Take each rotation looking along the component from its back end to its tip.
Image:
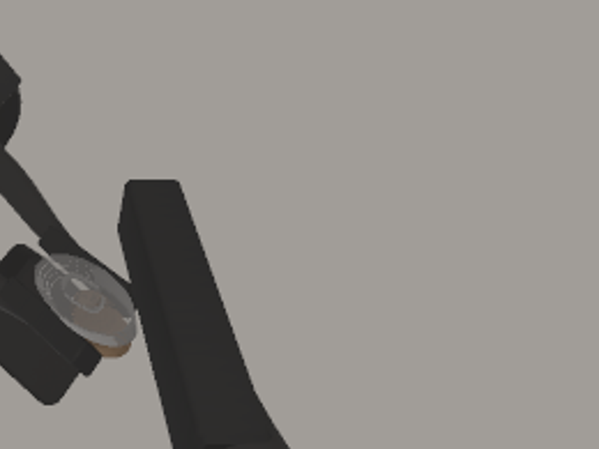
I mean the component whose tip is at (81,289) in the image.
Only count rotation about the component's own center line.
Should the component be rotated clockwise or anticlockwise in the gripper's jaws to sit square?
Anticlockwise
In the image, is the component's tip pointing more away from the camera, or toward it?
Toward
